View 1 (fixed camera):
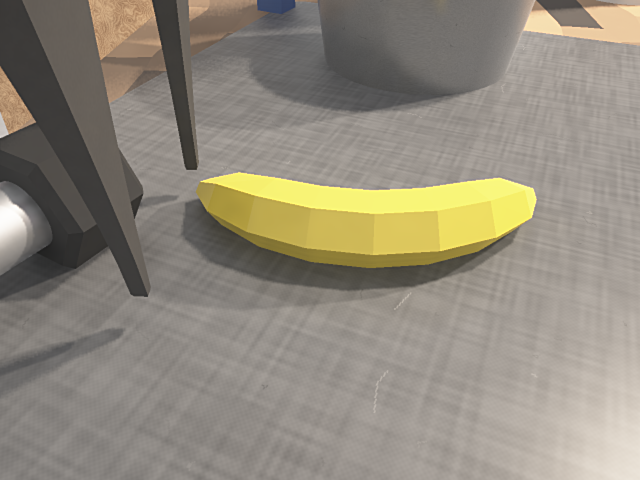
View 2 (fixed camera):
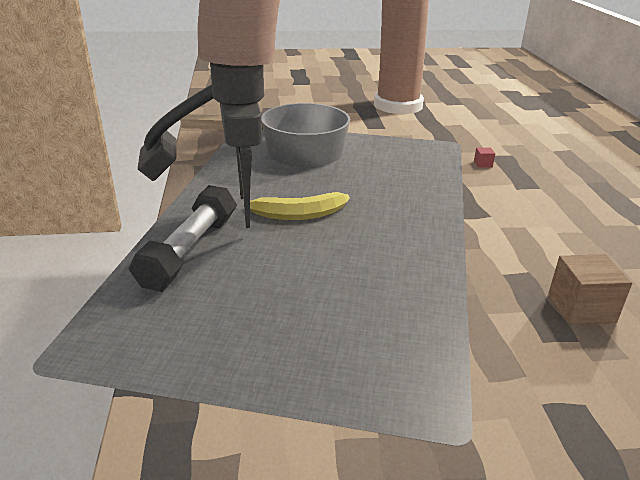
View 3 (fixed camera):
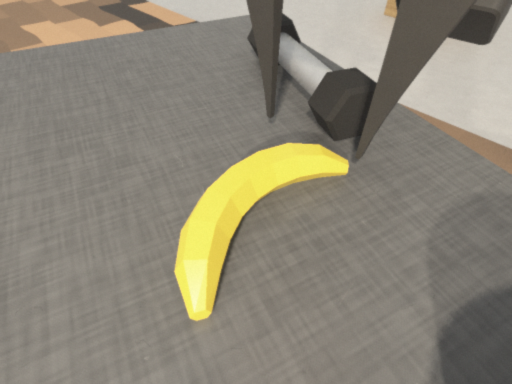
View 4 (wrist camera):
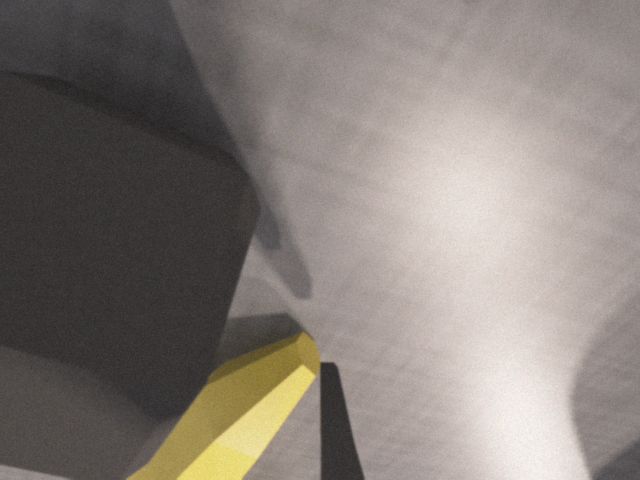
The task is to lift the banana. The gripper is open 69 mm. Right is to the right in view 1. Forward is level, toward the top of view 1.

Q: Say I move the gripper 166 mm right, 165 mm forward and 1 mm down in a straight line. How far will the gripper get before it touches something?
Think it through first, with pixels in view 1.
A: Path of the gripper's tip: [170, 221] to [511, 59]
Height above the table: 11 mm to 11 mm
After 40 mm, a finger hits the banana at [254, 233].
Answer: About 40 mm
